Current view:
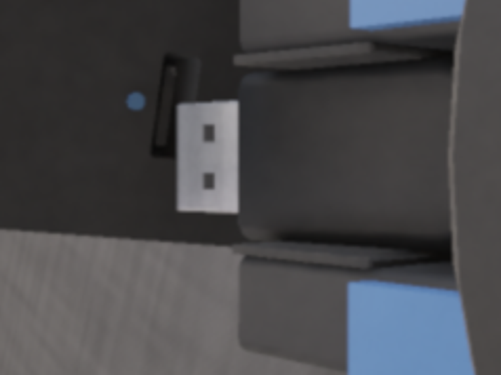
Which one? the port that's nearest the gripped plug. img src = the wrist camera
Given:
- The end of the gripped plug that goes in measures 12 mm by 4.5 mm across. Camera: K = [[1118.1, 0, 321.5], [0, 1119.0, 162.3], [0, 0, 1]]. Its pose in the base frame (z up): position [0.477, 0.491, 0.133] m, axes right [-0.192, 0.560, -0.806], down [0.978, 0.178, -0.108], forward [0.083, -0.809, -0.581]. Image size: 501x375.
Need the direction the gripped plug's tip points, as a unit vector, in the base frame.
[0.20, -0.96, 0.18]
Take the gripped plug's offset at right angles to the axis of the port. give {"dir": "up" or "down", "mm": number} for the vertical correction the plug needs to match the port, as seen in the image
{"dir": "up", "mm": 6}
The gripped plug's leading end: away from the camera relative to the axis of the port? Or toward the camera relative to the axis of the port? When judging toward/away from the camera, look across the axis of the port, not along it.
Toward
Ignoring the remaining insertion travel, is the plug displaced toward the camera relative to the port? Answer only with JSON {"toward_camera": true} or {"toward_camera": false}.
{"toward_camera": true}
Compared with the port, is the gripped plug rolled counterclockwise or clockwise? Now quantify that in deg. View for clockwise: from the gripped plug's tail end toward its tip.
6° counterclockwise
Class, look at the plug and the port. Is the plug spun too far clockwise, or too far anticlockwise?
anticlockwise
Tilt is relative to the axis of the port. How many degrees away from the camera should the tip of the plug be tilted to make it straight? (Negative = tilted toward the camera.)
10°
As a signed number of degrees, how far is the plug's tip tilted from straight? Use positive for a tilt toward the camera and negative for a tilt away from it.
+10°
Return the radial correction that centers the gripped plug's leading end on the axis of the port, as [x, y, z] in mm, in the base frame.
[-5.6, -0.5, -0.9]
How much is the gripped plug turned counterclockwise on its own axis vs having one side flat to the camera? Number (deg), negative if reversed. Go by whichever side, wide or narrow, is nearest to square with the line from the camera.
-1
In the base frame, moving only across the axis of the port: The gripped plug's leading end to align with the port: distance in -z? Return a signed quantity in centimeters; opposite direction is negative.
0.1
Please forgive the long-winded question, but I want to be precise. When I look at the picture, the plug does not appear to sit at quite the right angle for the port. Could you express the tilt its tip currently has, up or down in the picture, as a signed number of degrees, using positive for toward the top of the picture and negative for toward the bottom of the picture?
-7°
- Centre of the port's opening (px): [175, 107]
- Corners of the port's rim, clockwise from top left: [163, 52], [201, 59], [187, 161], [149, 156]
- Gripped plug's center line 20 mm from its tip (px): [316, 156]
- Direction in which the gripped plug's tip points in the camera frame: [-0.72, 0.00, 0.69]
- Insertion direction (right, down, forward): [-0.57, -0.09, 0.81]
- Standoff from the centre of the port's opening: 0.7 cm
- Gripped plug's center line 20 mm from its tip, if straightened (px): [286, 175]
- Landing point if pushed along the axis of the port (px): [162, 152]
